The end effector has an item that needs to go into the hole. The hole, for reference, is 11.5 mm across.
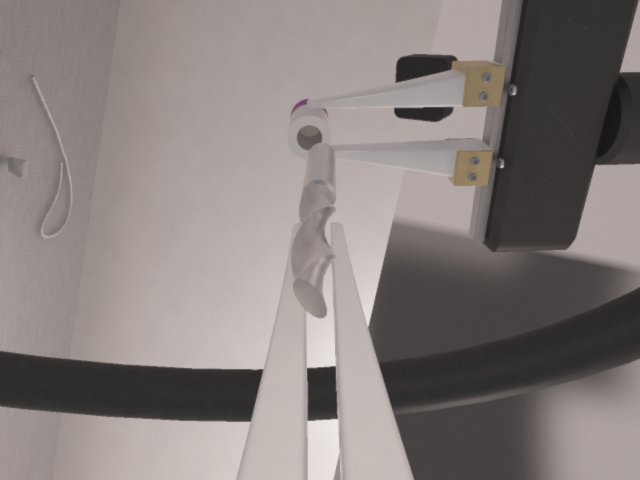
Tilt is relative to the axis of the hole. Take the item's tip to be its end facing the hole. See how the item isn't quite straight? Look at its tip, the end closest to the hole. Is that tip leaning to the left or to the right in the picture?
Right

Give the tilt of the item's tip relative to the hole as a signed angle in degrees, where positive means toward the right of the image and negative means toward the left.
+3°

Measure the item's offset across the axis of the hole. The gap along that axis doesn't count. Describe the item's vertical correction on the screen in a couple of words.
Move it up

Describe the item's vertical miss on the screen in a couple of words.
Too far down

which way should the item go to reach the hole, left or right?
left

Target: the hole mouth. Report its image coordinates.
(309, 138)

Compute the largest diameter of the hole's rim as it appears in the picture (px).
26

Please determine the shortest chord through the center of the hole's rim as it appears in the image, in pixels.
25

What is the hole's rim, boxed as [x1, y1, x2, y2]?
[296, 125, 322, 150]

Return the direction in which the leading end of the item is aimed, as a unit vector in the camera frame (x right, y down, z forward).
[0.03, -0.46, 0.89]

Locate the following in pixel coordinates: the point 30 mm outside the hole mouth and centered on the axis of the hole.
(309, 157)

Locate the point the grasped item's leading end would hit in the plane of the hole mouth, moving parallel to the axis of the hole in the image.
(320, 141)

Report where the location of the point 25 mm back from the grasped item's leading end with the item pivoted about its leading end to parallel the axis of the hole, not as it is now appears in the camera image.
(323, 175)
